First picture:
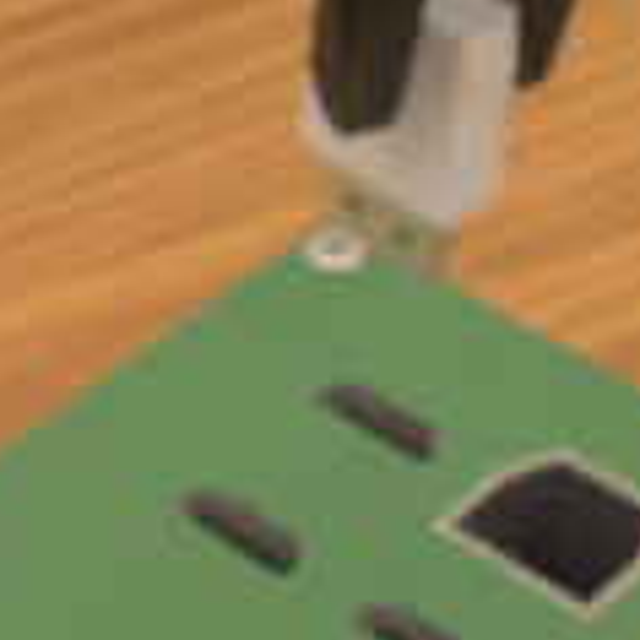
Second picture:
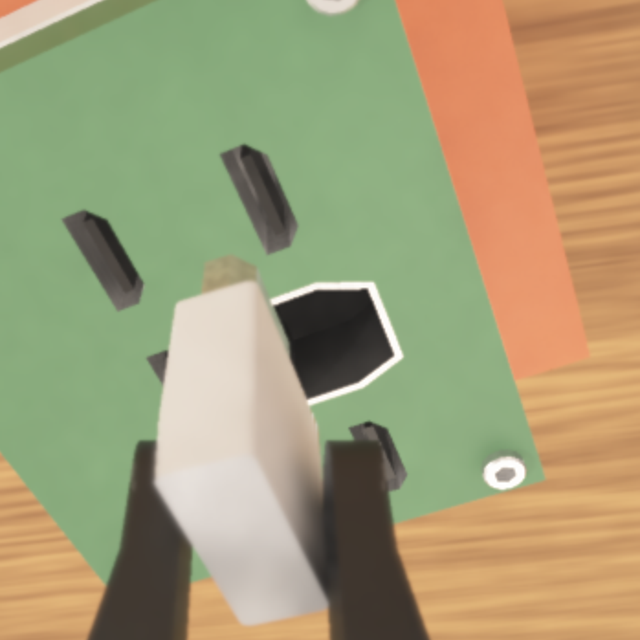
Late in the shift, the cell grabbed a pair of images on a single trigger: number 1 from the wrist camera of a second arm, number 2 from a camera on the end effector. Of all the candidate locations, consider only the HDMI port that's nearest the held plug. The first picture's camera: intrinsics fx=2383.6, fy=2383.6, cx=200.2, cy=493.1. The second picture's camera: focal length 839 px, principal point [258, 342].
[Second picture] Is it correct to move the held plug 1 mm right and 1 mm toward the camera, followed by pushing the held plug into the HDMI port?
No. Tilt the held plug's rear end 2.8° toward the camera, pivoting on its leading end. Turn it 3.3° counterclockwise, as seen from its rear end. Then make that move, and slide it straight in.
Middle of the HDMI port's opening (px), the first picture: [382, 418]
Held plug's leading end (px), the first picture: [390, 244]
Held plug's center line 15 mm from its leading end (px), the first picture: [402, 118]
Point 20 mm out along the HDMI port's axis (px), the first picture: [394, 265]
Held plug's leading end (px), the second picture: [252, 311]
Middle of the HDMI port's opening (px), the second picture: [263, 198]
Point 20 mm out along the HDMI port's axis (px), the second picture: [265, 280]
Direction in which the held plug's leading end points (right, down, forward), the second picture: [0.00, -0.60, 0.80]
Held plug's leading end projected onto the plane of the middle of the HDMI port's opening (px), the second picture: [252, 208]
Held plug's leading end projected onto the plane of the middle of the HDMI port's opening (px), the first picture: [377, 429]
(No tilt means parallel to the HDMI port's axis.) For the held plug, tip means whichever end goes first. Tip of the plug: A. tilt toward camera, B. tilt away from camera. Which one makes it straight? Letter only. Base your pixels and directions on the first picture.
A
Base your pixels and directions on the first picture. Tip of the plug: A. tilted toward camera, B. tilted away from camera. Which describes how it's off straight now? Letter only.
B
